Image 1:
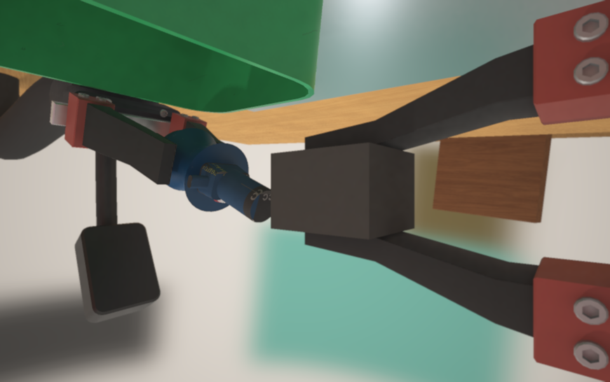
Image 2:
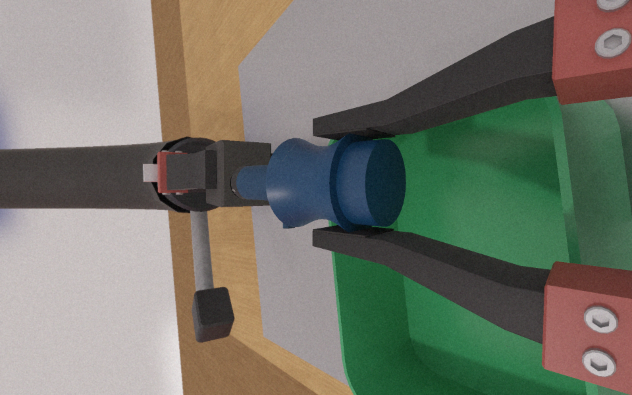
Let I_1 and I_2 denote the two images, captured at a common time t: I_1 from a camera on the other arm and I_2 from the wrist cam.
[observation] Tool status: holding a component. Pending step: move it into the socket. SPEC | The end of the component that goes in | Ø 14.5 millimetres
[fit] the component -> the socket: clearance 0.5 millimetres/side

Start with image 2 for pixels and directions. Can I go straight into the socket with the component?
No. Swing the component's back end 21 degrees nearer to the camera, pivoting on its leading end. Move the component 5 mm further from the camera. Then push it straight in.
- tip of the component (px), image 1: (264, 206)
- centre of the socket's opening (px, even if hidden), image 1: (290, 193)
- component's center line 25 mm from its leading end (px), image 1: (228, 184)
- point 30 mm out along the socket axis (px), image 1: (238, 193)
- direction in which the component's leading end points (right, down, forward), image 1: [0.71, 0.37, -0.60]
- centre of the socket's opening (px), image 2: (245, 183)
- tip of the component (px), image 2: (244, 182)
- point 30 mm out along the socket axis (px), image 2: (268, 183)
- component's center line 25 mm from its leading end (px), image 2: (284, 182)
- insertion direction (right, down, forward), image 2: [-0.49, -0.04, 0.87]
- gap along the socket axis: 14 mm
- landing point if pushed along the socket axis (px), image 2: (235, 182)
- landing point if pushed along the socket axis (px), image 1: (291, 208)
